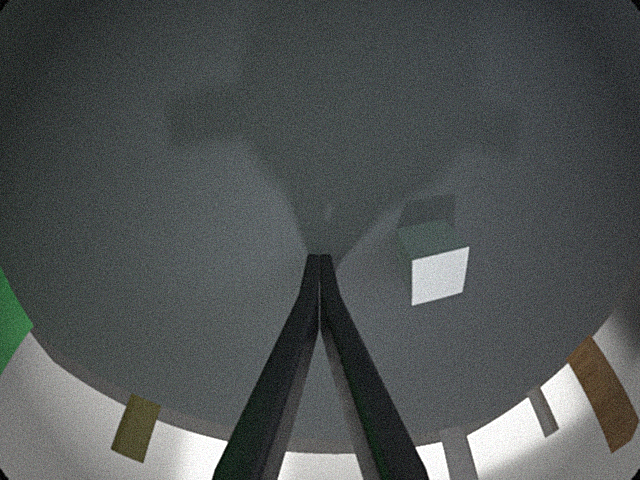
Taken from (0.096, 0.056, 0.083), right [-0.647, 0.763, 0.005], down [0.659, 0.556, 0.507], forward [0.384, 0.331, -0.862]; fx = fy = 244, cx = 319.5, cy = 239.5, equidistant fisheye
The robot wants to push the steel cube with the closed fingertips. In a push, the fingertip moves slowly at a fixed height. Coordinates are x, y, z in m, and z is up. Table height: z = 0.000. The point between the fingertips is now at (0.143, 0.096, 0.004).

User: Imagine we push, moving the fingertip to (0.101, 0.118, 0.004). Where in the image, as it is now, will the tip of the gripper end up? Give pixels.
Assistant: (429, 236)

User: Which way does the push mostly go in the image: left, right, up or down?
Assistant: right

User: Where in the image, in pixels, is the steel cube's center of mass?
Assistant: (429, 260)

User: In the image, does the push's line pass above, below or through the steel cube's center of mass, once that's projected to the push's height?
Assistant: Above it

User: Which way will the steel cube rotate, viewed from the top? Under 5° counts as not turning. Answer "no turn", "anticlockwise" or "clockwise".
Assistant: clockwise
